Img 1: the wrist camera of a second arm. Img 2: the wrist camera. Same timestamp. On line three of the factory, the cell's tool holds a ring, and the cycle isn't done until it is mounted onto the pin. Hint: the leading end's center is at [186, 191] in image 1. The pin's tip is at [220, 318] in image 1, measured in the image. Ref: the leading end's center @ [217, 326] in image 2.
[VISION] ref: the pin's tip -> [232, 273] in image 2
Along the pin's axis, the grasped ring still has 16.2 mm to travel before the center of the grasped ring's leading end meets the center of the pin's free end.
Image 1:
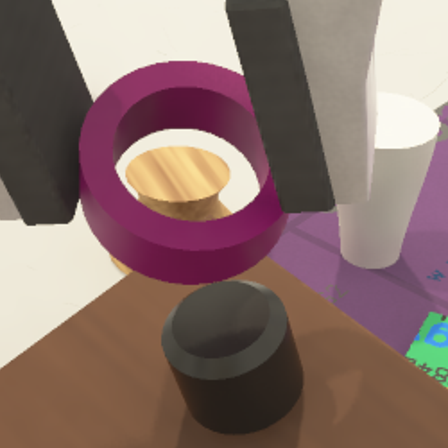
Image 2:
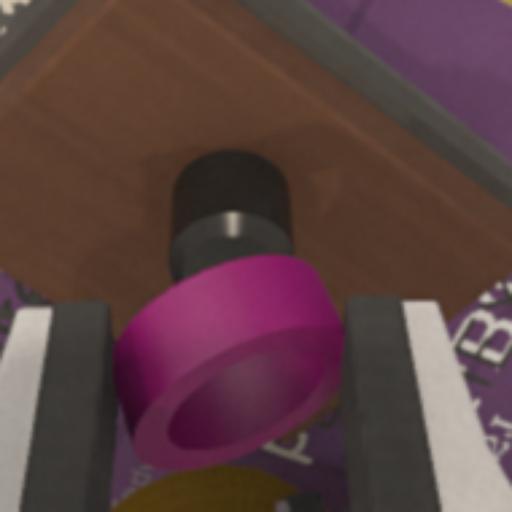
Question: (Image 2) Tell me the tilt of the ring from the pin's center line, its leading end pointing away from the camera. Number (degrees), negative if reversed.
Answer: -14
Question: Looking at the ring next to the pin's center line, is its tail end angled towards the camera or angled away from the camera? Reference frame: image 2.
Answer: away
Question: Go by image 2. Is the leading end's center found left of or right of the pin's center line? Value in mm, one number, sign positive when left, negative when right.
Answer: 1.9
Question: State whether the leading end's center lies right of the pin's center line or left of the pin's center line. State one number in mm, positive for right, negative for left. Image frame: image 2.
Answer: -1.9
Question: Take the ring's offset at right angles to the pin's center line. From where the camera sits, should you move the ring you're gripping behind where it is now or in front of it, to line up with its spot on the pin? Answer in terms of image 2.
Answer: Behind
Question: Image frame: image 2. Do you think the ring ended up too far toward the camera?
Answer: Yes
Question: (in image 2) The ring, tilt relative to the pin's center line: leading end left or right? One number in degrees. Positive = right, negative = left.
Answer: -21
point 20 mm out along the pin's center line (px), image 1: [183, 214]
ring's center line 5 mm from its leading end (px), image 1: [189, 171]
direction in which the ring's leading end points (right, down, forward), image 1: [-0.19, 0.40, 0.90]
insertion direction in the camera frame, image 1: [0.15, 0.62, 0.77]
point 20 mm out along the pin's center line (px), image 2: [234, 400]
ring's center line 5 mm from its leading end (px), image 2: [232, 364]
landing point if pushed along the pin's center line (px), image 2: [217, 228]
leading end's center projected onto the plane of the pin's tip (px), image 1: [215, 275]
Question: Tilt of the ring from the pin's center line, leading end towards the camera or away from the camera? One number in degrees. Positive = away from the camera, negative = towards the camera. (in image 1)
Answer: 21
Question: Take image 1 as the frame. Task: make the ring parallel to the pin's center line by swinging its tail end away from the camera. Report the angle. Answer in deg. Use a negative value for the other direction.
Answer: 21
